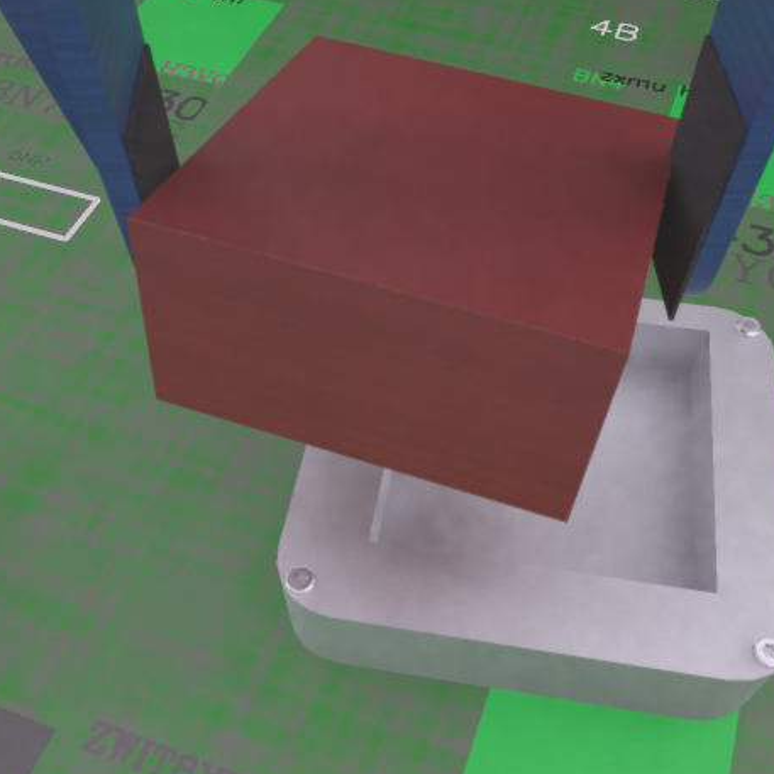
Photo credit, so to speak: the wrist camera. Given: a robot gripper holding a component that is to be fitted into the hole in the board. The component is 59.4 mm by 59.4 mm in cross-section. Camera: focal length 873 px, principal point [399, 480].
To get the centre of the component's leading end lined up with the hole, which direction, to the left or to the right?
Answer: right
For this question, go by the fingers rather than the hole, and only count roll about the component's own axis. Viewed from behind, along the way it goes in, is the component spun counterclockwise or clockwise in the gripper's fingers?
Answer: clockwise
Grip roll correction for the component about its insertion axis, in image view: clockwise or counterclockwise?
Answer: counterclockwise
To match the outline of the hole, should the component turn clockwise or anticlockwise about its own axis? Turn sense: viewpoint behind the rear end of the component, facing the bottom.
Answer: anticlockwise
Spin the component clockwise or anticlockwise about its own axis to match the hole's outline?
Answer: anticlockwise
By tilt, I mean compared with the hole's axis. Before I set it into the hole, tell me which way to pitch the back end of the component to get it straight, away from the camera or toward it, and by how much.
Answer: Toward the camera by 10°
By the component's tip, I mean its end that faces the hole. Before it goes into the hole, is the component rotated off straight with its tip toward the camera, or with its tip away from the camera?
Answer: It's rotated with its tip toward the camera.
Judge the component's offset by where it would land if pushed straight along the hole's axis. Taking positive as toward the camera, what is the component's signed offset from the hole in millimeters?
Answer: +9.5 mm
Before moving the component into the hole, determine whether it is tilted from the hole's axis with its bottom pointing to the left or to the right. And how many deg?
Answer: left, 3°
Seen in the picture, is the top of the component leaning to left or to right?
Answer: right
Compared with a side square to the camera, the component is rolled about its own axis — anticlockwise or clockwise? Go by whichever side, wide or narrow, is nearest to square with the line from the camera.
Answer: clockwise
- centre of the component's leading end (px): [418, 332]
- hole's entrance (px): [552, 427]
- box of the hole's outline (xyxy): [368, 295, 717, 593]
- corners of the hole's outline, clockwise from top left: [420, 295], [709, 331], [717, 593], [368, 541]
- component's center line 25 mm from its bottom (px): [437, 188]
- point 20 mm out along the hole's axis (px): [569, 359]
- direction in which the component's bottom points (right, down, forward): [-0.09, 0.66, 0.74]
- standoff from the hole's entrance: 32.4 mm
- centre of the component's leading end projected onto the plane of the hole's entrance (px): [414, 449]
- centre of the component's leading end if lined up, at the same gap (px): [582, 309]
